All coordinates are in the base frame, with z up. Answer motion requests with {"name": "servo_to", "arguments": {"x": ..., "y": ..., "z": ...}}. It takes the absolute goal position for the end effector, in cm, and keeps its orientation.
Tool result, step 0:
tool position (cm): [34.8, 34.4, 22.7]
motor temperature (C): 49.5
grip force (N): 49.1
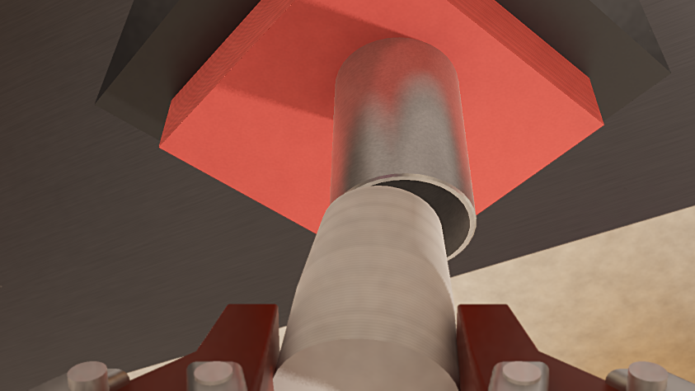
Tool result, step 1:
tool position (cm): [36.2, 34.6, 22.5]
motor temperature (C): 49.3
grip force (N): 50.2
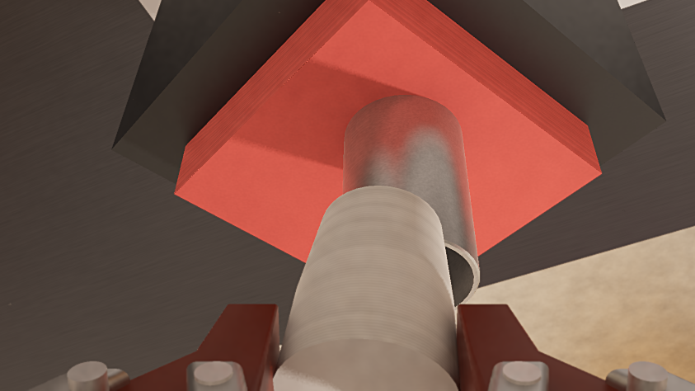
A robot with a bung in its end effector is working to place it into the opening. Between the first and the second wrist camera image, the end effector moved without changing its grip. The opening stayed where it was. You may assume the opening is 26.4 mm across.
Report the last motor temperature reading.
49.3 C
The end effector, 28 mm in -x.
{"name": "servo_to", "arguments": {"x": 33.4, "y": 34.6, "z": 22.5}}
